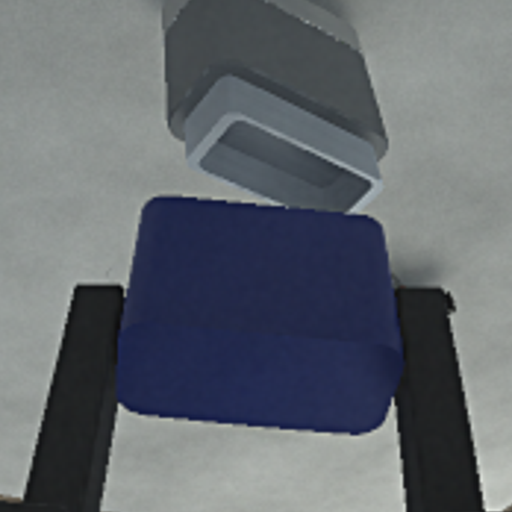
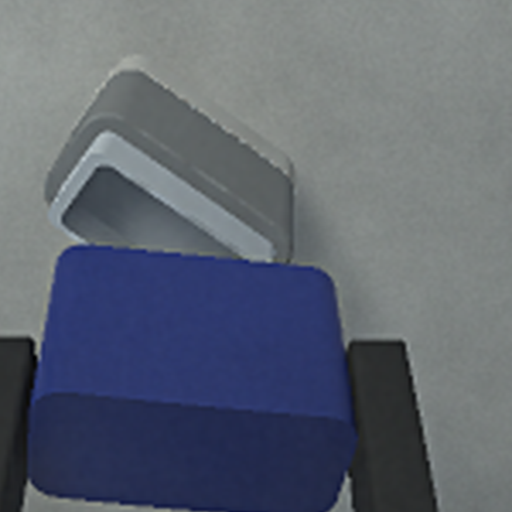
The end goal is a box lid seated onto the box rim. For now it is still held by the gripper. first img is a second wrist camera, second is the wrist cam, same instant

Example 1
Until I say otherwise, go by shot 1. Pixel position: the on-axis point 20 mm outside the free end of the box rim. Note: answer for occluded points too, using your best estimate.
[300, 256]
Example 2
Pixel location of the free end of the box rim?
[287, 175]
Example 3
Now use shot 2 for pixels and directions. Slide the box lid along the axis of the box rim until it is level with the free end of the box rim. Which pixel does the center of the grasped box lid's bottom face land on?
[202, 253]
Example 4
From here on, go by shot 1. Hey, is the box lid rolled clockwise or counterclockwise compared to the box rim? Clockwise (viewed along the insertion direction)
counterclockwise
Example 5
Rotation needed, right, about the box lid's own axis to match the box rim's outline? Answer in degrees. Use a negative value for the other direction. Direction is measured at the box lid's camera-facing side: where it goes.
+28
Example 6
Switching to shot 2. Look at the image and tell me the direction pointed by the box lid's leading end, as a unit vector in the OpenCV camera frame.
[0.12, -0.61, 0.78]
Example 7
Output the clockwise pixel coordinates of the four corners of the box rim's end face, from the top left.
[93, 147], [278, 276], [221, 340], [42, 218]
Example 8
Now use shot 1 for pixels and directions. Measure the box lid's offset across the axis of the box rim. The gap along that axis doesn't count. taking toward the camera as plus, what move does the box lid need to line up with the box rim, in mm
-1.6 mm
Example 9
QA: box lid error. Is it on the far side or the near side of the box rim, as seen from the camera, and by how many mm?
Near side, 1.6 mm
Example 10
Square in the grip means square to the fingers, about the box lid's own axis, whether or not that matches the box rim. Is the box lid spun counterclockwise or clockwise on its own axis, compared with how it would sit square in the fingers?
clockwise
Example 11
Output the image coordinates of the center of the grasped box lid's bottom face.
[259, 250]
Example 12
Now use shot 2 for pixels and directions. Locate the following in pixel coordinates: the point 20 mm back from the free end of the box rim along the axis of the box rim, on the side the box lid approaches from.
[143, 304]
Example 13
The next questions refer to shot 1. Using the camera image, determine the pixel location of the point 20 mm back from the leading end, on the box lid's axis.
[258, 331]
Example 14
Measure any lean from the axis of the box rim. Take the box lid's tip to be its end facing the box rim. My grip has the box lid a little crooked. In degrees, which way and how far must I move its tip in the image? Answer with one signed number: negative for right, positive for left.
4°
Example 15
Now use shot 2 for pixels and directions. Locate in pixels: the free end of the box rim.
[160, 247]
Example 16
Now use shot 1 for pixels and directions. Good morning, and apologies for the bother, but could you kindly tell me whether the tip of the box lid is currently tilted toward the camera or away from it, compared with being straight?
Away
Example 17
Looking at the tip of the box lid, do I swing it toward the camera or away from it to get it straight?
Toward
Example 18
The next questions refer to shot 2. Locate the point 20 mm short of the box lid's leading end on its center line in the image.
[190, 401]
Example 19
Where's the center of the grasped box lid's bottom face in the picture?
[191, 307]
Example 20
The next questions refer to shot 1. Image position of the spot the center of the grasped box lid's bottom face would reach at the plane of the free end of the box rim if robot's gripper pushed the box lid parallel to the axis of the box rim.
[250, 174]
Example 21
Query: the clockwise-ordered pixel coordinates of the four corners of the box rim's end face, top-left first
[229, 108], [388, 184], [337, 232], [181, 165]
